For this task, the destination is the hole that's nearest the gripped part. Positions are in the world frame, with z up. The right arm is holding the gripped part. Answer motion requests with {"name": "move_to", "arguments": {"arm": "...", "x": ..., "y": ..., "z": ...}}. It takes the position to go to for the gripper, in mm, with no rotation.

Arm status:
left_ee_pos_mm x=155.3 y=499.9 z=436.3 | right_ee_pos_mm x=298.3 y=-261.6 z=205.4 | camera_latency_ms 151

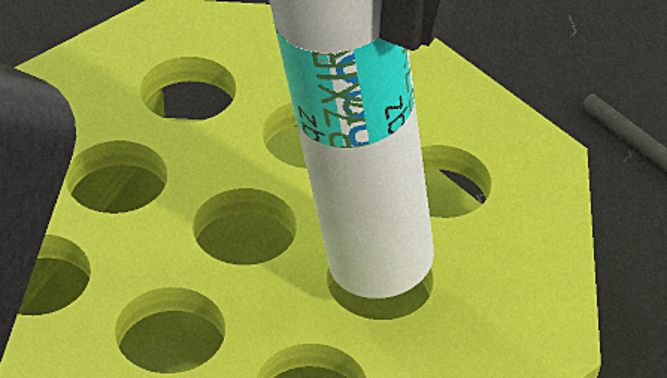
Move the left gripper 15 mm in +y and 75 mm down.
{"name": "move_to", "arguments": {"arm": "left", "x": 155.3, "y": 514.9, "z": 361.3}}

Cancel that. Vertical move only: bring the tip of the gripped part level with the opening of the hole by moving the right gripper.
{"name": "move_to", "arguments": {"arm": "right", "x": 298.3, "y": -261.6, "z": 195.7}}
